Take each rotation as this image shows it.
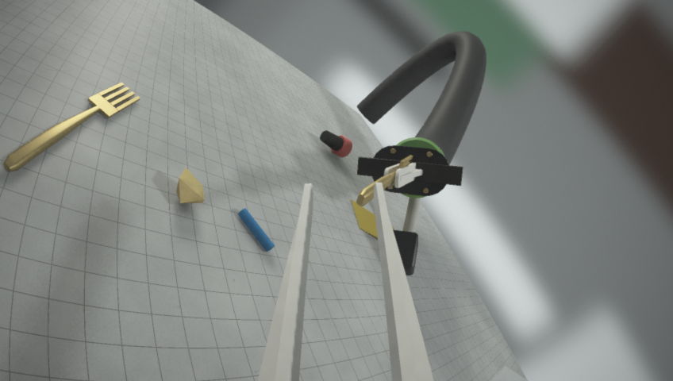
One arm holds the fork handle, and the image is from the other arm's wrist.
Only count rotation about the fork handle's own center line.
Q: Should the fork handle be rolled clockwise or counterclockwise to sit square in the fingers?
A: Counterclockwise

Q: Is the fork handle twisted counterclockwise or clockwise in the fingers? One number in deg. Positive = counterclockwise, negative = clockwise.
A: -21
